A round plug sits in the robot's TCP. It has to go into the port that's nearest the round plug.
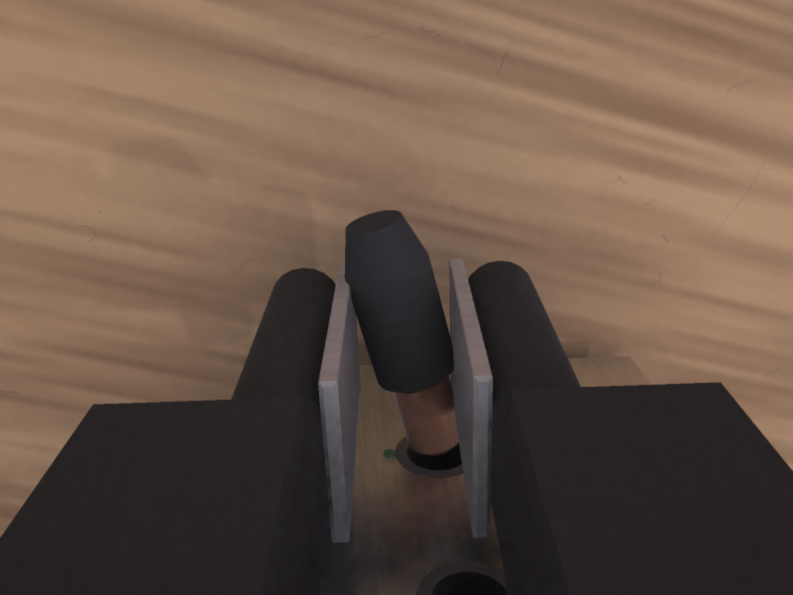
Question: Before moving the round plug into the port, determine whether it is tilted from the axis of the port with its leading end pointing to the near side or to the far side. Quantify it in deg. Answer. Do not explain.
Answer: 3° to the far side

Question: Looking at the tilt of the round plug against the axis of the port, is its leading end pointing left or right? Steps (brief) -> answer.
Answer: Leading end at (438, 443)
30 mm back along its center line: (389, 275)
If it were straight, that would be at (443, 266)
The difference has a component of 53.6 px left
At about 6.93 px/mm, that's 53.6 / 6.93 = 7.7 mm
Its tail end leans asin(7.7 / 30) = 15° that way, so its leading end points right
Final answer: Right
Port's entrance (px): (437, 452)
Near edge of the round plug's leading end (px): (437, 455)
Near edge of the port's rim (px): (436, 470)
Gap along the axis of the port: 1.8 mm
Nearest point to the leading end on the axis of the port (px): (437, 443)
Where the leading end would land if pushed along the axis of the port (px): (437, 452)
